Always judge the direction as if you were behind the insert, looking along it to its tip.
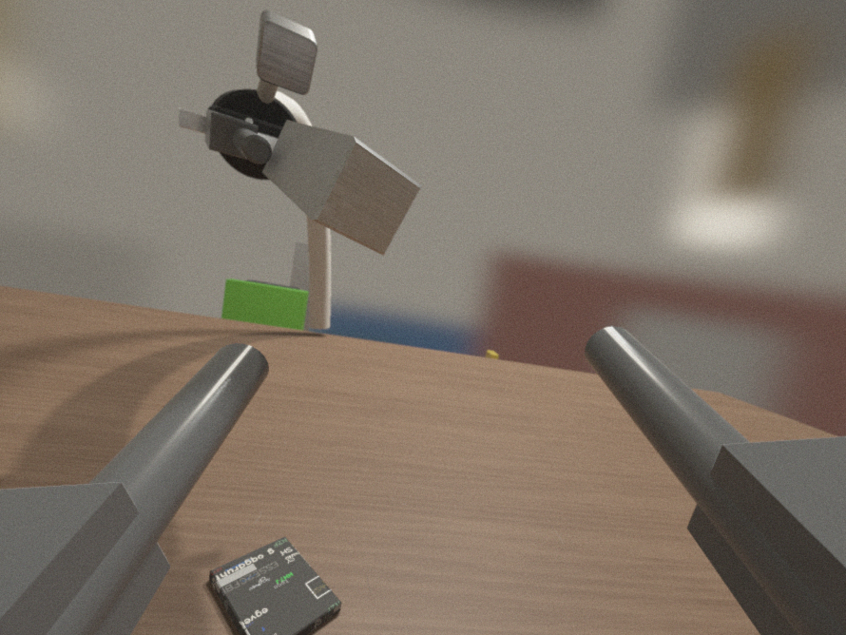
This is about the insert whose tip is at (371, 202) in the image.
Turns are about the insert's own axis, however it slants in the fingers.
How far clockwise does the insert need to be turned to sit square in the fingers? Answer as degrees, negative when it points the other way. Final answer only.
+17

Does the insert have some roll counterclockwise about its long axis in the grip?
Yes
